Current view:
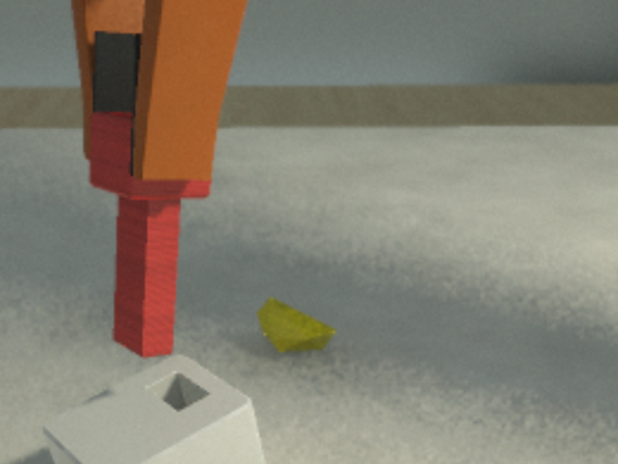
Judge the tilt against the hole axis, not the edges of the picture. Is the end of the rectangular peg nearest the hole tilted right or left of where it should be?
left

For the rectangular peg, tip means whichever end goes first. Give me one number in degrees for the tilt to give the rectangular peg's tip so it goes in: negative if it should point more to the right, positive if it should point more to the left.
-17.2°

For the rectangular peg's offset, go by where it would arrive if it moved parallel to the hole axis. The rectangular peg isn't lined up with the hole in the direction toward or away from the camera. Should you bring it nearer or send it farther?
Nearer

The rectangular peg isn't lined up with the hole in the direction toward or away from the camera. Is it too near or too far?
Too far

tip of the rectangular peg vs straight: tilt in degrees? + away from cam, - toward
-11.8°

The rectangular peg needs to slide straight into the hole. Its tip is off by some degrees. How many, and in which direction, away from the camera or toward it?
11.8 degrees, toward the camera.

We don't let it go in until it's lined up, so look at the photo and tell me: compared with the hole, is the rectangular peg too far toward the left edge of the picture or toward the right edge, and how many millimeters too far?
Toward the left edge, 6 mm

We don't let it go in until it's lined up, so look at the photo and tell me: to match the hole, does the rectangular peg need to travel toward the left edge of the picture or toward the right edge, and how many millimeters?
Toward the right edge, 6 mm
